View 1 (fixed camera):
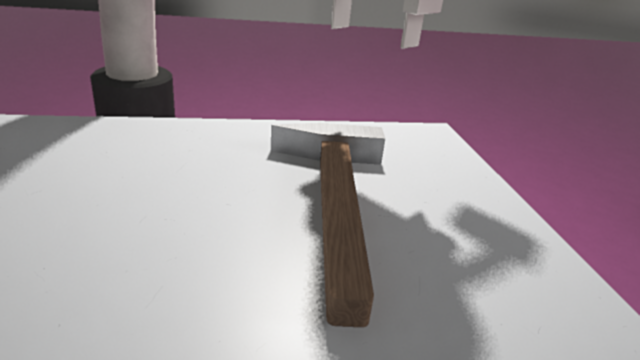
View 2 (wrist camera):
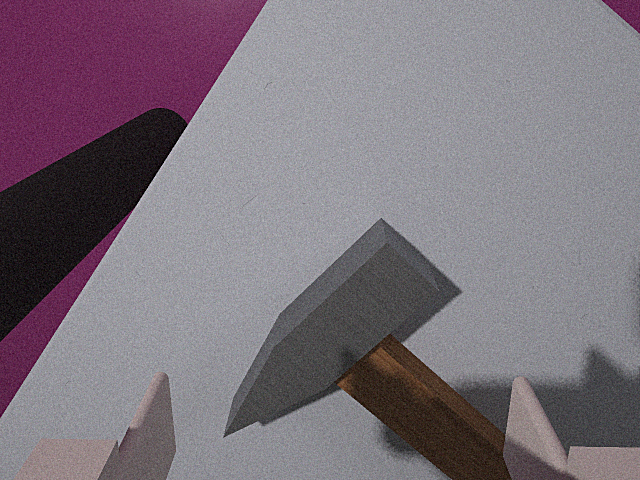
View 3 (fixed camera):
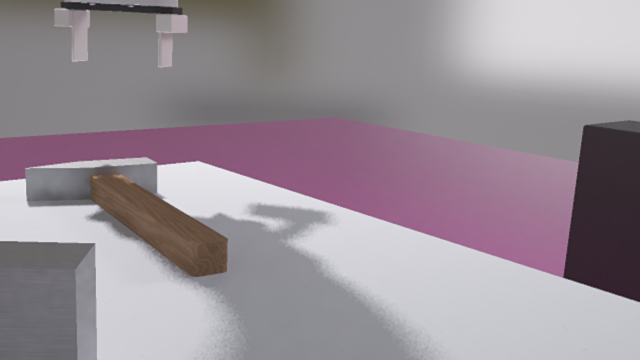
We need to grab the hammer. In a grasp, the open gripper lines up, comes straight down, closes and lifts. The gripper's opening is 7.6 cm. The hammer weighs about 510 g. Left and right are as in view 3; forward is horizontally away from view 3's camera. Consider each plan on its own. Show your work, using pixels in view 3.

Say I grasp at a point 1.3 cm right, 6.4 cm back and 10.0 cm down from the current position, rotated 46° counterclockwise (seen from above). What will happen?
Open fingertips: [67, 200] and [162, 192]
Their height above the table: 0.8 cm
Way in: clear.
The fingers overlap it by 1.2 cm from their tips.
Width at the pads: 2.3 cm
Once gripped, the pads press on it head-on.
Weight: about 510 g
Center of mass: [108, 182], 2.8 cm horizontally from the middle of where it's gripped
The pads can hold that.
Answer: It's held firmly, and lifts cleanly.

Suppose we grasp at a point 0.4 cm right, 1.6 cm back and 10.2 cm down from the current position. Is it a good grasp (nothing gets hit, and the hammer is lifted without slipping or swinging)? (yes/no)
Open fingertips: [82, 180] and [163, 188]
Their height above the table: 0.6 cm
Way in: clear.
The fingers overlap it by 2.0 cm from their tips.
Width at the pads: 5.2 cm
Once gripped, the pads press on it head-on.
Weight: about 510 g
Center of mass: [108, 182], 2.3 cm horizontally from the middle of where it's gripped
The pads can hold that.
Answer: yes
